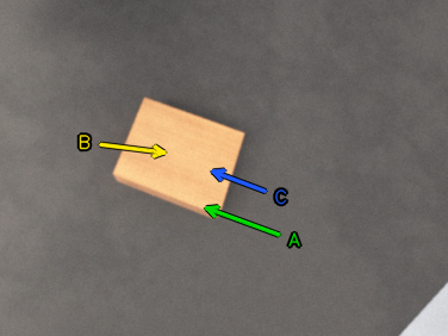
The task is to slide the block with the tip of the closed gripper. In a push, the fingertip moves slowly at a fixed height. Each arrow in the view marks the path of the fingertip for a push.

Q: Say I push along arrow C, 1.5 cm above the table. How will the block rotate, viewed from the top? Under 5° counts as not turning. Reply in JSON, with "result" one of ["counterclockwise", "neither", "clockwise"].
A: {"result": "neither"}
